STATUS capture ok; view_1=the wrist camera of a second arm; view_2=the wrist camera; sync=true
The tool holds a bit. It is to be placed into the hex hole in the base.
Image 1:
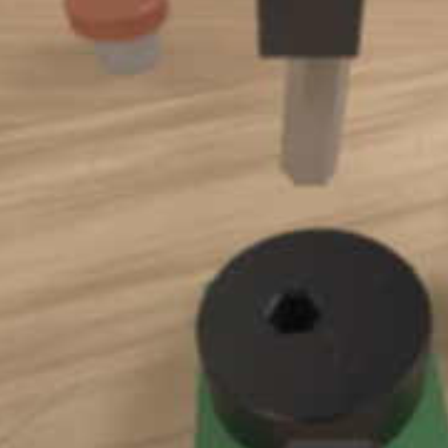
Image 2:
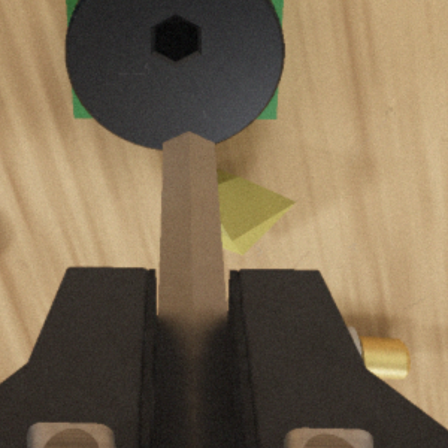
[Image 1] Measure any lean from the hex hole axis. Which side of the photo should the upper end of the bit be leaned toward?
The left.
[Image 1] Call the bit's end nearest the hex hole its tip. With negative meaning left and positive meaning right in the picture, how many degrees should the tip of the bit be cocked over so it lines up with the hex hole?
7°
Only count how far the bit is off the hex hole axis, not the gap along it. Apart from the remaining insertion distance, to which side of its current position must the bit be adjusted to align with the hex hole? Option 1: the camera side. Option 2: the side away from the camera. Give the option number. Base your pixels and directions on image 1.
1
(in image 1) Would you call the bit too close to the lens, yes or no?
No
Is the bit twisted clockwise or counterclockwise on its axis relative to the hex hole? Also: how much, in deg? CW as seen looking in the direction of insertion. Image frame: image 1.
0°
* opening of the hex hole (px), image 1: [294, 311]
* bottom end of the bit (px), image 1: [308, 171]
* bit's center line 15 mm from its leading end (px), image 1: [315, 94]
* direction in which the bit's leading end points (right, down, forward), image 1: [-0.14, 0.74, 0.66]
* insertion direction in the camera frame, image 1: [-0.02, 0.74, 0.68]
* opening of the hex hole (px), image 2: [176, 41]
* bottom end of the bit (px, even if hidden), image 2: [188, 152]
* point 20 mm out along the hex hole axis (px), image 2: [176, 88]
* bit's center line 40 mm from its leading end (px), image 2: [194, 413]
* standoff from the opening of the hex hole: 33.2 mm
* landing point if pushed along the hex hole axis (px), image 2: [185, 59]
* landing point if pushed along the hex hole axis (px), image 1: [315, 301]
